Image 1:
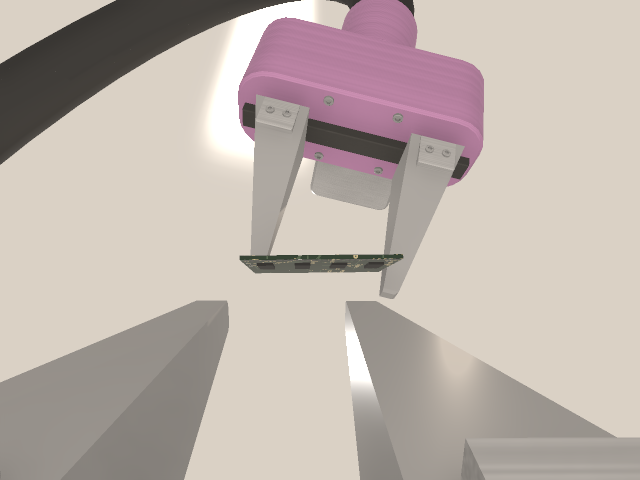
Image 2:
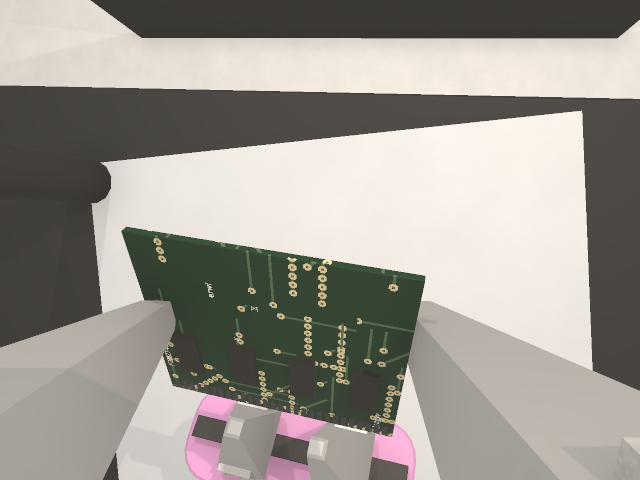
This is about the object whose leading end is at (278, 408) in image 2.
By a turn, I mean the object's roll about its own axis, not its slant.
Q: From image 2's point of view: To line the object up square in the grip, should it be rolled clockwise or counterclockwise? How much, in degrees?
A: counterclockwise, 14°

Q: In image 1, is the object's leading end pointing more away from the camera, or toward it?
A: toward
